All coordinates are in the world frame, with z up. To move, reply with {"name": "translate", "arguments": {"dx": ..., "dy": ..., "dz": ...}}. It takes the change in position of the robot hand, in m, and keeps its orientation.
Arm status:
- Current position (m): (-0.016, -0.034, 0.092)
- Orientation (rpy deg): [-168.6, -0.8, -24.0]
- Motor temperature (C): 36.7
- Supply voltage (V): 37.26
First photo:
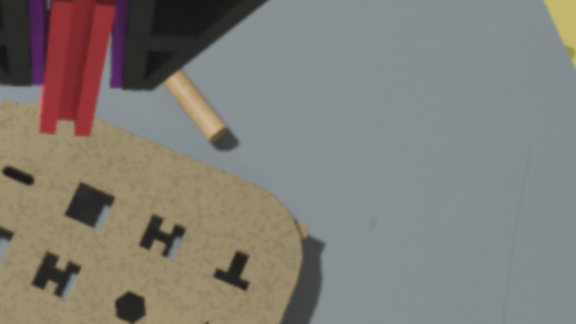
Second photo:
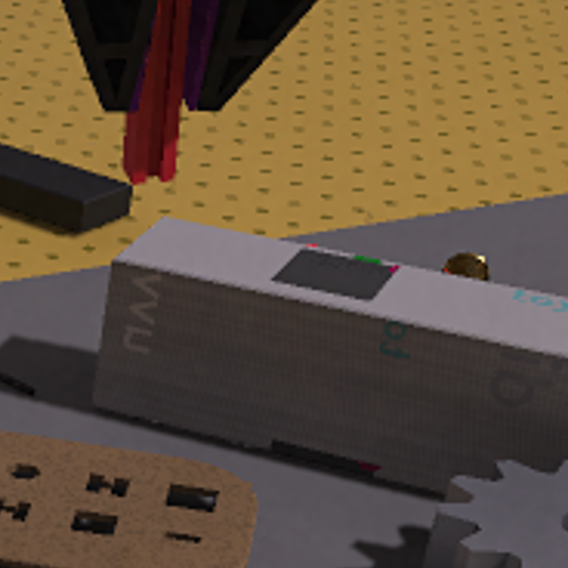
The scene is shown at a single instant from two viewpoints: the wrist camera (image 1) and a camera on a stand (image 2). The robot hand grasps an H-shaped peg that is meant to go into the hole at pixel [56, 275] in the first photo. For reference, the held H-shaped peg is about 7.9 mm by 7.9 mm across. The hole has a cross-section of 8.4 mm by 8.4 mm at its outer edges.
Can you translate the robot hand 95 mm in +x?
{"name": "translate", "arguments": {"dx": 0.095, "dy": 0.000, "dz": 0.000}}
